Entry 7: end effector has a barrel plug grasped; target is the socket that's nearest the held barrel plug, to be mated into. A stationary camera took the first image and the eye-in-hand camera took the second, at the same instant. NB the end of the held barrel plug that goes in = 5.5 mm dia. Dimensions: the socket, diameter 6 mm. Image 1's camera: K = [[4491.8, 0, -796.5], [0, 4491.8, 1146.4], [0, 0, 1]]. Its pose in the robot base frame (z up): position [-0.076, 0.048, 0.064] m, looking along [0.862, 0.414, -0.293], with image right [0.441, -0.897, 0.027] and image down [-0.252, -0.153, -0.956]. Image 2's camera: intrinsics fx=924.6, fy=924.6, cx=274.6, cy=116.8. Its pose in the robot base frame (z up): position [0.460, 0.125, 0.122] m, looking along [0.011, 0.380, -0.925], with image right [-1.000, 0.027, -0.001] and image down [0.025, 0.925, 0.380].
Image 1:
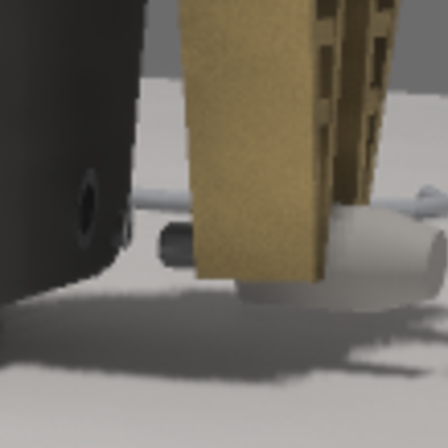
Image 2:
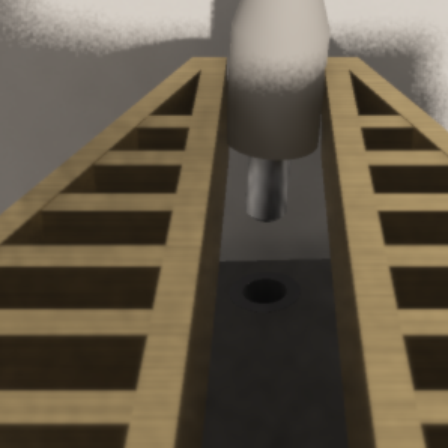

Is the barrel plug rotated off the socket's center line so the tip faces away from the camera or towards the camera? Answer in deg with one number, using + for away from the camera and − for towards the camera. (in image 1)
+6
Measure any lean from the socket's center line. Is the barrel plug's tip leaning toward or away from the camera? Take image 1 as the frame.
It's leaning away from the camera.
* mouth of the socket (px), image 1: (86, 209)
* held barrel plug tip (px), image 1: (163, 243)
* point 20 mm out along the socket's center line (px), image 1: (252, 220)
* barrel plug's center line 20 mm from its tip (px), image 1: (326, 256)
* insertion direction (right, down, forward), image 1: [-0.90, -0.15, 0.41]
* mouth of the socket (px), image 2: (264, 291)
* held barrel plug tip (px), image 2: (265, 215)
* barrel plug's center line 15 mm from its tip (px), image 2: (273, 111)
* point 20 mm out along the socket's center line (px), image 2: (259, 155)
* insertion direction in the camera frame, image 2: [0.03, 0.92, 0.38]
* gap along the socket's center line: 1.0 cm
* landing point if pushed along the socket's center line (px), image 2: (267, 277)
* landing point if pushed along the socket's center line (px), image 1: (83, 238)
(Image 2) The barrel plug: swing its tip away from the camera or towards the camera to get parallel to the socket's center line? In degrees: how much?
0 degrees
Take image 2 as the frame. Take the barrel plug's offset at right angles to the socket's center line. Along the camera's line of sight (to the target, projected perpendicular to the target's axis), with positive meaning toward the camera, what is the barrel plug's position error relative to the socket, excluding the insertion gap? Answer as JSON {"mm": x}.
{"mm": -3}
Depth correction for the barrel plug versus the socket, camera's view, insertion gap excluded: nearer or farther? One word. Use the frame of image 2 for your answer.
nearer
